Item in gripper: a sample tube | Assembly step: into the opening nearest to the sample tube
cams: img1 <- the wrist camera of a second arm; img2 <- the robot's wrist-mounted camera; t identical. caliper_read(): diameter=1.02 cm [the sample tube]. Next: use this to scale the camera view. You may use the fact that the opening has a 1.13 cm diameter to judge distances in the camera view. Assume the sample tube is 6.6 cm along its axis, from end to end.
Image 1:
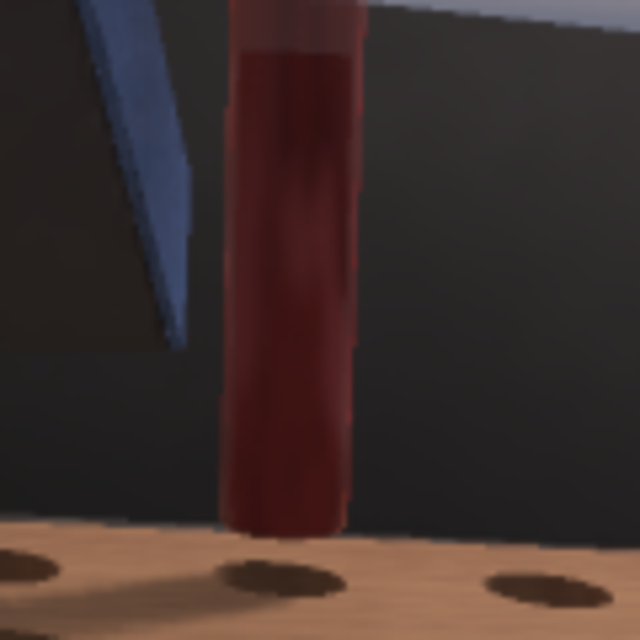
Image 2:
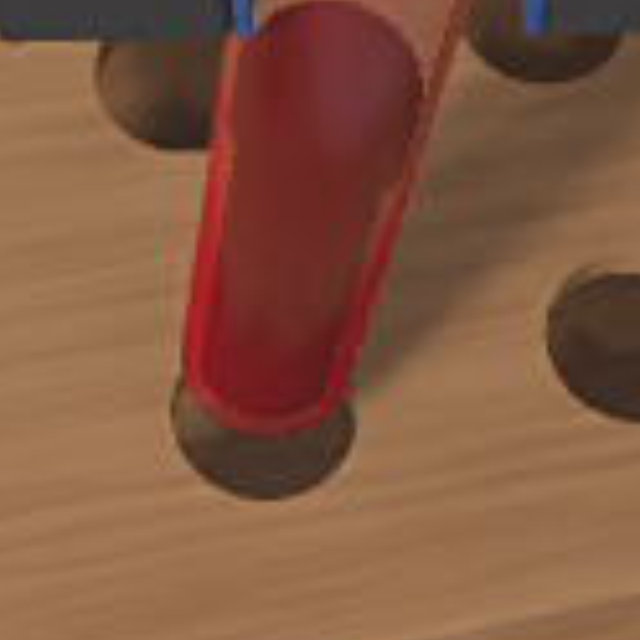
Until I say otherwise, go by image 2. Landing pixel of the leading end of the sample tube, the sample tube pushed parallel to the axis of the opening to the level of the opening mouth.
[264, 387]
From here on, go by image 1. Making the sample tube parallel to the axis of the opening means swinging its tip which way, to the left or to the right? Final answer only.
Left
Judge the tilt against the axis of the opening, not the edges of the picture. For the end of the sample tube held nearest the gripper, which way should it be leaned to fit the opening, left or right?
right
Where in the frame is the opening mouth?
[279, 578]
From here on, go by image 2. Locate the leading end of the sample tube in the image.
[265, 359]
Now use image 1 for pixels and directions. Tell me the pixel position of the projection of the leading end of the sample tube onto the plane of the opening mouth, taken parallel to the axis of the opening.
[278, 583]
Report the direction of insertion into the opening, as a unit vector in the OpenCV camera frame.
[-0.10, 0.96, 0.26]
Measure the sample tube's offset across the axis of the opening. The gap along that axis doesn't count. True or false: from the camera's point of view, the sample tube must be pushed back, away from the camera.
True
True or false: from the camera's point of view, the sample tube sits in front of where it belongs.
True
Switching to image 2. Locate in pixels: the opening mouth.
[265, 411]
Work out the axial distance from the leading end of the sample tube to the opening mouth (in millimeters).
4.6
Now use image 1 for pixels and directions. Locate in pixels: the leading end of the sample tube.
[283, 528]
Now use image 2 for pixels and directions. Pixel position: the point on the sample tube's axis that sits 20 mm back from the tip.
[296, 226]
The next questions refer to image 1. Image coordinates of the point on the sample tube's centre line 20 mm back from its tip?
[290, 278]
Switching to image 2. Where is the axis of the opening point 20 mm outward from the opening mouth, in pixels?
[271, 281]
